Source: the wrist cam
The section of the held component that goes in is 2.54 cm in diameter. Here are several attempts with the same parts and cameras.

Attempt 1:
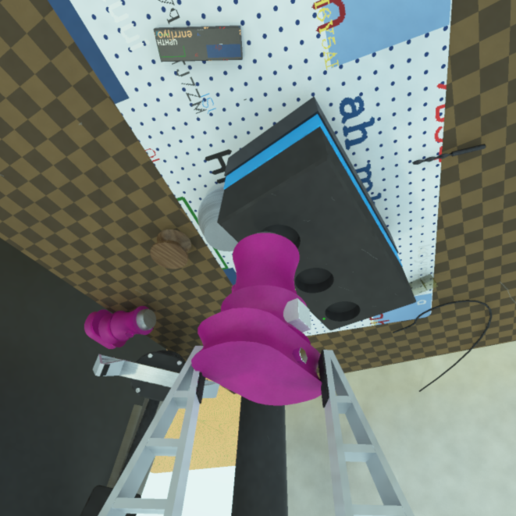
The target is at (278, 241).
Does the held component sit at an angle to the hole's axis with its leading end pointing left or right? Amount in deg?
0.0°
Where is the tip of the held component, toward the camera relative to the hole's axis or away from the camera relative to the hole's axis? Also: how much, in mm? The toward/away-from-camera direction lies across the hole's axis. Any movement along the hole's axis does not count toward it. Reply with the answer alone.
13 mm toward
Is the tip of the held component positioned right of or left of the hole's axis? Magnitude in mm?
7 mm left
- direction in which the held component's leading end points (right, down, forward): [0.02, -0.70, 0.71]

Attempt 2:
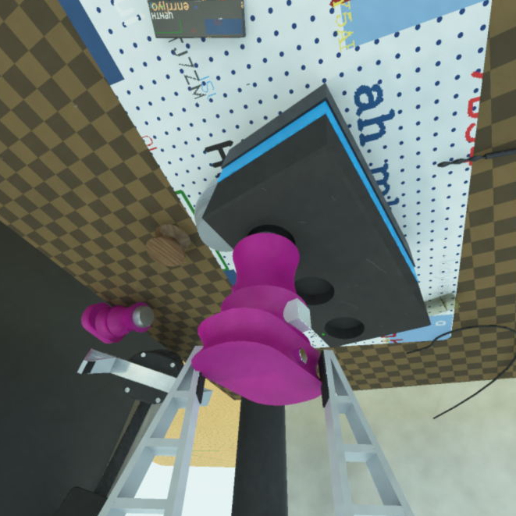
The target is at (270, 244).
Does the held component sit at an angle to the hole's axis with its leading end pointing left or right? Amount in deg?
5.8° left
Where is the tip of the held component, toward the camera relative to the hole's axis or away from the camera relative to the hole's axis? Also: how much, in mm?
1 mm away
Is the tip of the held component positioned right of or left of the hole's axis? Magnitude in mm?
2 mm left
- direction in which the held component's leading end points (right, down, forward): [0.02, -0.70, 0.71]

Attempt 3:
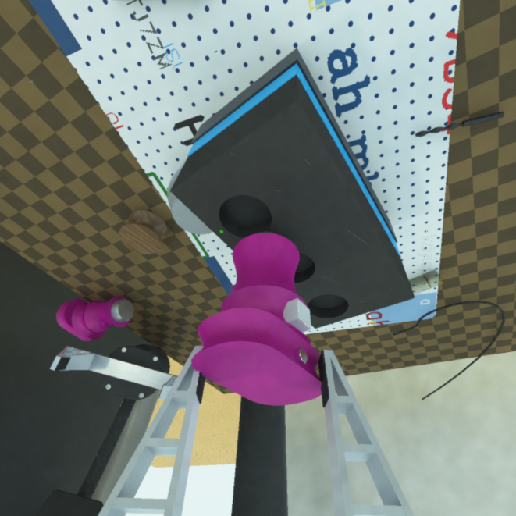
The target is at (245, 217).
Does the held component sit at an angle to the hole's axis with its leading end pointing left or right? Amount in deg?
2.3° left
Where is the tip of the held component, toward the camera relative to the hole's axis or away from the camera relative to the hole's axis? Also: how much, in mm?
15 mm away
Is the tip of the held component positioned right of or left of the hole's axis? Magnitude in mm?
13 mm right
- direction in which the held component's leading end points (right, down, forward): [0.02, -0.70, 0.71]

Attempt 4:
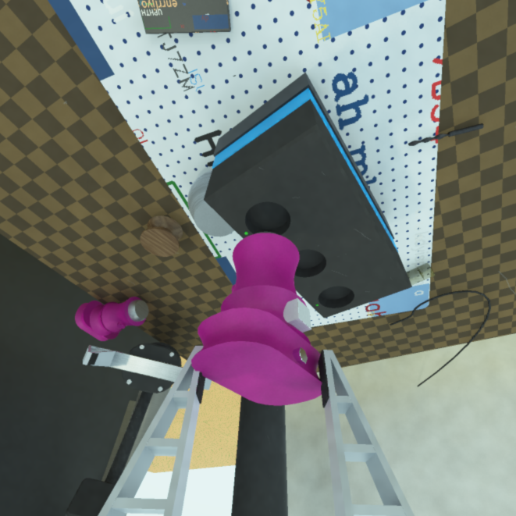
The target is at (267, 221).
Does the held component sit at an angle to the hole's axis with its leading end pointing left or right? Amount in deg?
0.0°
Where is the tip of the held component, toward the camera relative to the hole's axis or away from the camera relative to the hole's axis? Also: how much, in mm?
0 mm
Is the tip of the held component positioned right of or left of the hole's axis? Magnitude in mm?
0 mm
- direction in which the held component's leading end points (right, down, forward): [0.02, -0.70, 0.71]

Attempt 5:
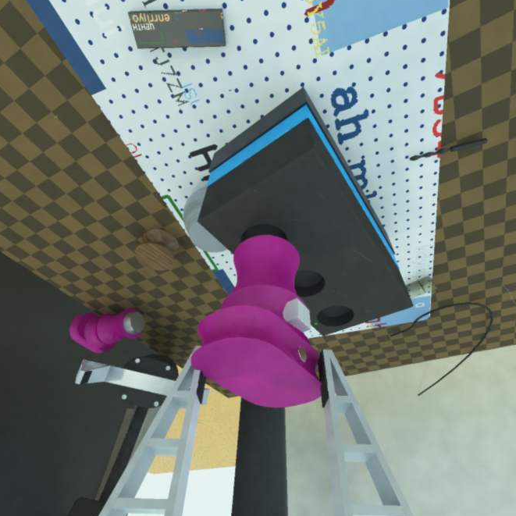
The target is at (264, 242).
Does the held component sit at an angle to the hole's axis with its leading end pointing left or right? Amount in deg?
0.6° right
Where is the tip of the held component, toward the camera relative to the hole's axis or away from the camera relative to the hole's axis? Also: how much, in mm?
2 mm toward
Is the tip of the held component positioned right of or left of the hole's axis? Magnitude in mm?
2 mm right
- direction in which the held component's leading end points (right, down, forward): [0.03, -0.68, 0.74]
